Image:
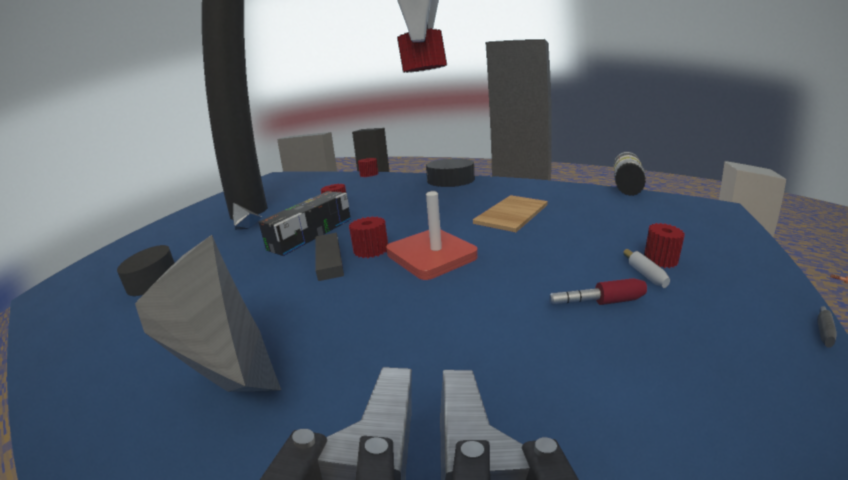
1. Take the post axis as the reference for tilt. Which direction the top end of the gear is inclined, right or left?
It is inclined to the left.
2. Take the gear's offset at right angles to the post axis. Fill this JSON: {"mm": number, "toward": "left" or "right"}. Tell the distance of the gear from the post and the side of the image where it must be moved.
{"mm": 2.2, "toward": "left"}
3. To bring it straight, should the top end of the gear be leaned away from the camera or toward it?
Lean it 2.9 degrees toward the camera.
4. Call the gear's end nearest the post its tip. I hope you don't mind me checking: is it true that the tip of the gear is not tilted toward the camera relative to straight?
No
